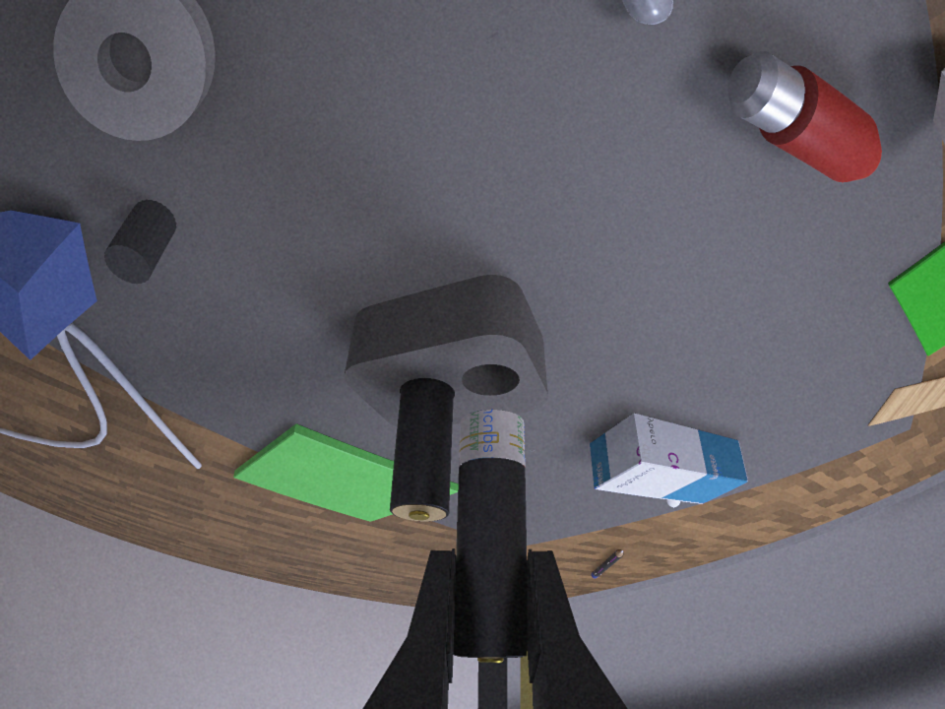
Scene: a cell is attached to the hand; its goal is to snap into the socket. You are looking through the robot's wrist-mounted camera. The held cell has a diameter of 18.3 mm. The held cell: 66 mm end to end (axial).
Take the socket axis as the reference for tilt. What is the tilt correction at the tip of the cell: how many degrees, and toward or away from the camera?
4° away from the camera

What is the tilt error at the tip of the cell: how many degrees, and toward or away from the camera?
4° toward the camera

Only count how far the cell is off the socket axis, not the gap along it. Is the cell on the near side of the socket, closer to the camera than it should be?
Yes

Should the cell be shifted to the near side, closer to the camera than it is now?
No
